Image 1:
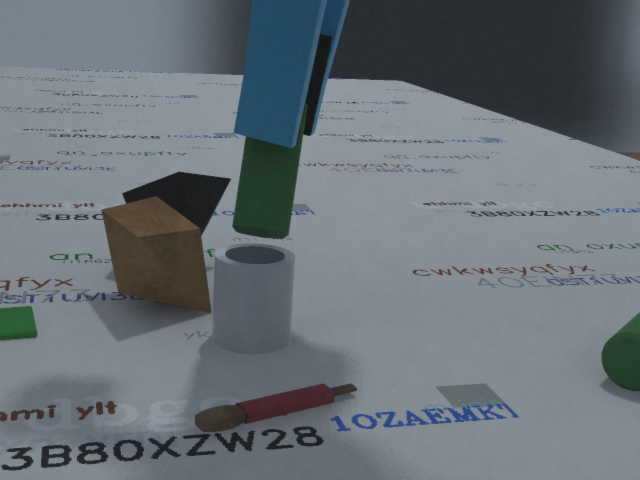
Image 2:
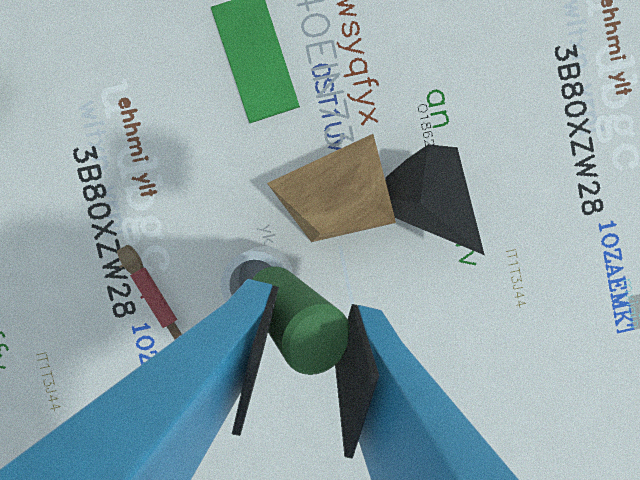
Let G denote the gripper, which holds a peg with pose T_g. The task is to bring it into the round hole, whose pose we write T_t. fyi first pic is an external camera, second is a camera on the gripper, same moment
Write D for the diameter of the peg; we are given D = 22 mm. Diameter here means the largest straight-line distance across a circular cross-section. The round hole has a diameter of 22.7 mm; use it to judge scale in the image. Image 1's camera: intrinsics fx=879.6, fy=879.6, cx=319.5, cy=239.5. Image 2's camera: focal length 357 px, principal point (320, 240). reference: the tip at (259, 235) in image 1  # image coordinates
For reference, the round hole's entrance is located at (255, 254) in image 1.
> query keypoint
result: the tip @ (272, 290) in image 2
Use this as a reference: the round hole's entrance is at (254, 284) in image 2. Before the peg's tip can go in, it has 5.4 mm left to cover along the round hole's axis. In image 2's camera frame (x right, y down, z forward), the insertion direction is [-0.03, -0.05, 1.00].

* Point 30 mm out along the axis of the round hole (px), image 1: (258, 177)
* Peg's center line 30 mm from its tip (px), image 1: (271, 158)
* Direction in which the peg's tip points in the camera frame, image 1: [-0.14, 0.99, -0.08]
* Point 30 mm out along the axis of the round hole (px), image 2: (241, 299)
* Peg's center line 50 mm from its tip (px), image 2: (313, 335)
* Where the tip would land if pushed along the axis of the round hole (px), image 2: (273, 287)
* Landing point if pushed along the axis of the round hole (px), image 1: (259, 248)
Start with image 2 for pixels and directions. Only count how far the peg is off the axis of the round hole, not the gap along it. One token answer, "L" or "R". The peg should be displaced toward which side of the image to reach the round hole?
L
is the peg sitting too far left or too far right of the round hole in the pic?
too far right
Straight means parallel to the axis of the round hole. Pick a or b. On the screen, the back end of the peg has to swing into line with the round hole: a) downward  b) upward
b
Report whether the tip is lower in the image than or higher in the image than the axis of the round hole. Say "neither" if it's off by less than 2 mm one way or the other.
neither
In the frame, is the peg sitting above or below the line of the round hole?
Below
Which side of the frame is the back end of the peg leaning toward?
Right
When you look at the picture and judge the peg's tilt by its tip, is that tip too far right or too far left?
The tip is too far left.
